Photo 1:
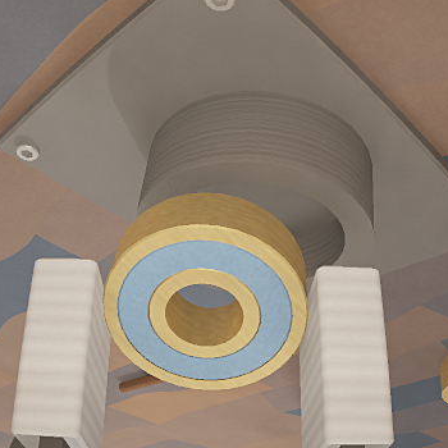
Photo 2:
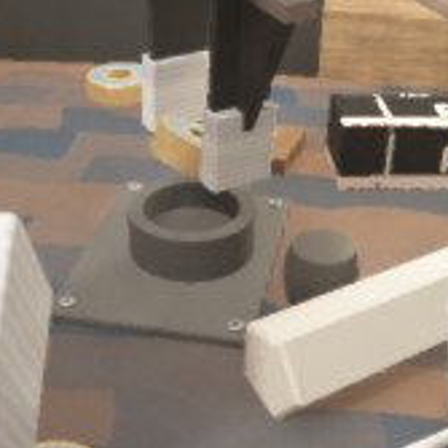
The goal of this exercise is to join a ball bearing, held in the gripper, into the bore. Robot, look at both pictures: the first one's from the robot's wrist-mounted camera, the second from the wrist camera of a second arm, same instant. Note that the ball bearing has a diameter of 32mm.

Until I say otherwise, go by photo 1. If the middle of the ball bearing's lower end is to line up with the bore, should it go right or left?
Right
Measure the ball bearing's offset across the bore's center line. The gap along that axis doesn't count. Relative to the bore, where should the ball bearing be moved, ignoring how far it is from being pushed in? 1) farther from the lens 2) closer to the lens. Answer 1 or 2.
1
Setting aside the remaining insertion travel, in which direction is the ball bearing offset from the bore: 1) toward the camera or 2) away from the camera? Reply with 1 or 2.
1
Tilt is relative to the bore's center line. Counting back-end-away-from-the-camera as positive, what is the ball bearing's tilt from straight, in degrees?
-26 degrees
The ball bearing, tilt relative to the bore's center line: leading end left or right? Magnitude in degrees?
Left, 1°
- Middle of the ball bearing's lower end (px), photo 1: (209,278)
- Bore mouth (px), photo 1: (254,238)
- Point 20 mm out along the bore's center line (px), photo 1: (244,339)
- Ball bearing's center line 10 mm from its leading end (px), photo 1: (204,315)
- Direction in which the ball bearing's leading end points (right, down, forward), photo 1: [0.07, -0.63, 0.78]
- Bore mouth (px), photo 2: (191,206)
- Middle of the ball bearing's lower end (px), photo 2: (193,163)
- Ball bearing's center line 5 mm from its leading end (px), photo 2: (199,150)
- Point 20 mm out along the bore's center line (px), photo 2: (191,153)
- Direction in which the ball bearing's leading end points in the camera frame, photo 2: [-0.41, 0.84, 0.36]
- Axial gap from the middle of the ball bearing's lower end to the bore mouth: 11.8 mm
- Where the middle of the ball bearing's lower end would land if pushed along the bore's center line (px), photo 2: (193,194)
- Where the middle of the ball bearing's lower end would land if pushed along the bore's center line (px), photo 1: (216,220)
